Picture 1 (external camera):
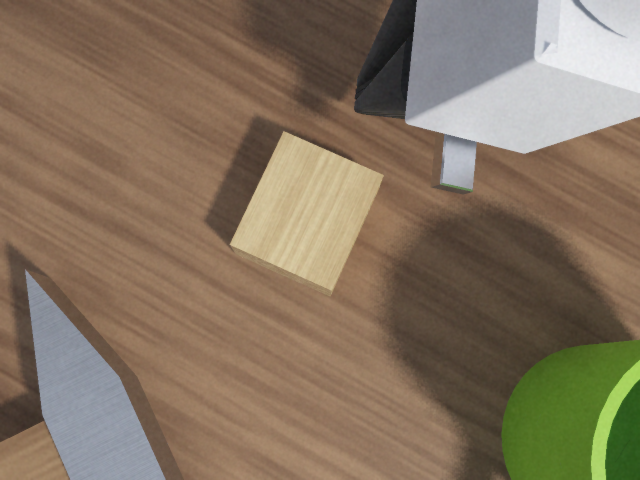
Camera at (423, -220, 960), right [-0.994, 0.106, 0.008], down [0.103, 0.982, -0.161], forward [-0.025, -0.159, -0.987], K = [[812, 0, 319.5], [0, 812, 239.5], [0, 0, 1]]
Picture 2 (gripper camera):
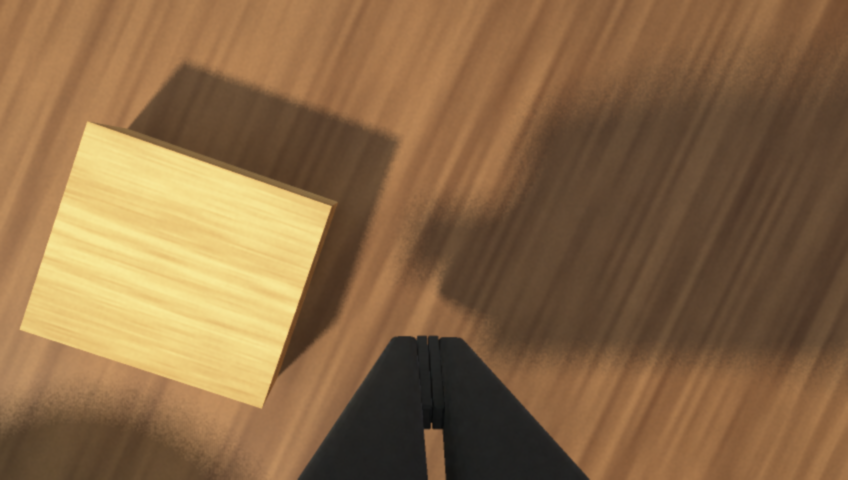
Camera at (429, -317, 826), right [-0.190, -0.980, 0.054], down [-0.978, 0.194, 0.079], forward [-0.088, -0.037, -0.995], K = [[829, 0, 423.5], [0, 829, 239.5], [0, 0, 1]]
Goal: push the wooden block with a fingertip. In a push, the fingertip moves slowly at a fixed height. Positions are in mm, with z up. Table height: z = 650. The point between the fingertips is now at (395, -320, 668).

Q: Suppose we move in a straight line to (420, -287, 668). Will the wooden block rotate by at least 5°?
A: Yes

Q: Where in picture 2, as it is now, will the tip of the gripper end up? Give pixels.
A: (232, 249)

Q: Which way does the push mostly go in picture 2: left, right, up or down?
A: left

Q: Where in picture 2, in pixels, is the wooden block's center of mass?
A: (190, 261)

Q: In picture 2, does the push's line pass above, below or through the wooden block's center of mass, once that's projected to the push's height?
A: Above it

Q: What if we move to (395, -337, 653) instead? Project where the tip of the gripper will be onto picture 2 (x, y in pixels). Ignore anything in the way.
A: (501, 315)

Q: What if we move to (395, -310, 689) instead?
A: (380, 382)

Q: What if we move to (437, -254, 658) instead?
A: (62, 196)

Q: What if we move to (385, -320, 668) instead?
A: (436, 394)

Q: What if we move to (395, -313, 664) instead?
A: (394, 347)
